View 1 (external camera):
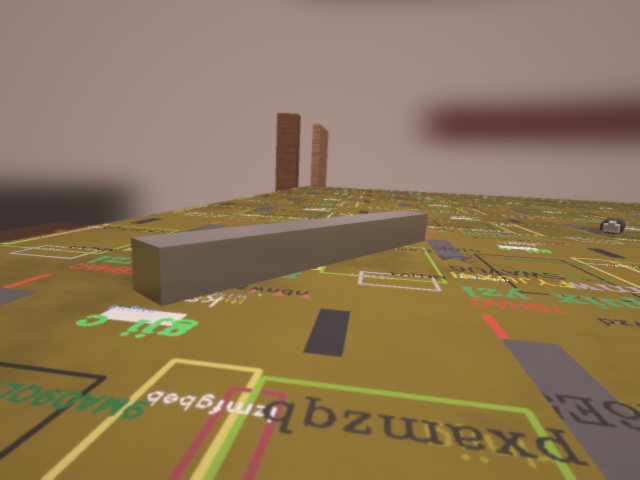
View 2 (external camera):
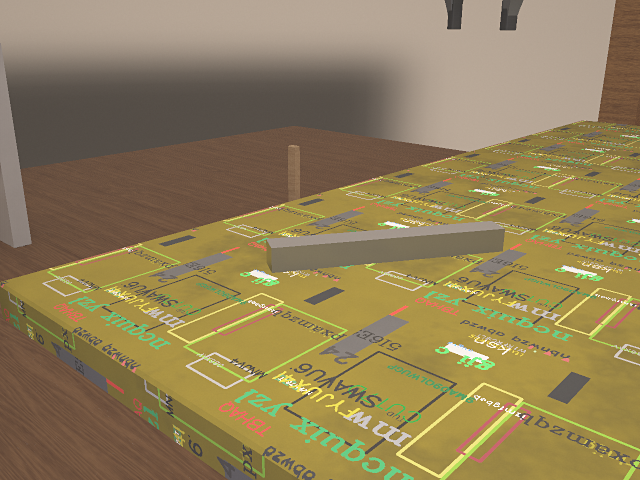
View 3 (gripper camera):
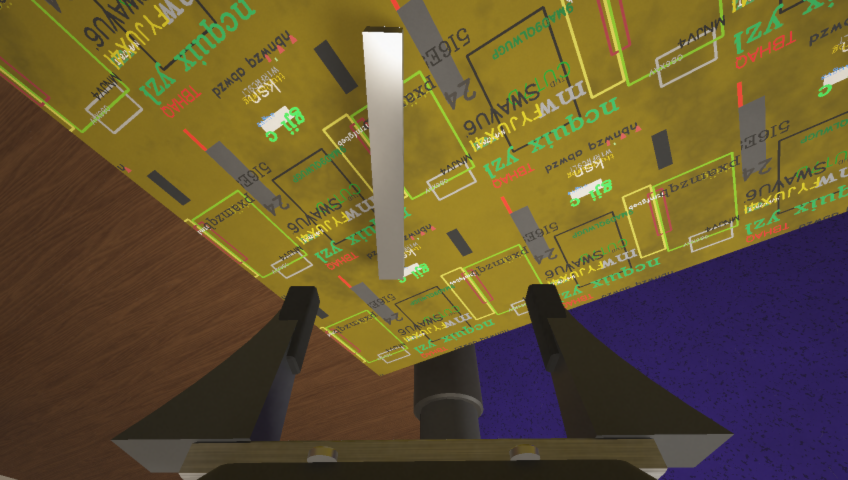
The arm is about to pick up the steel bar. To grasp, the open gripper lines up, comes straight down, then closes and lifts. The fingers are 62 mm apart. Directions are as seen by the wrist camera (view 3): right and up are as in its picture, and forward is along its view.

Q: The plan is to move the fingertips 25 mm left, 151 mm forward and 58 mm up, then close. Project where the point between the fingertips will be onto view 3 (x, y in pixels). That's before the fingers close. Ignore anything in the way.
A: (388, 181)

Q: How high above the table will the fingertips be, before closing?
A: 15 mm

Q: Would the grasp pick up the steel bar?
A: Yes
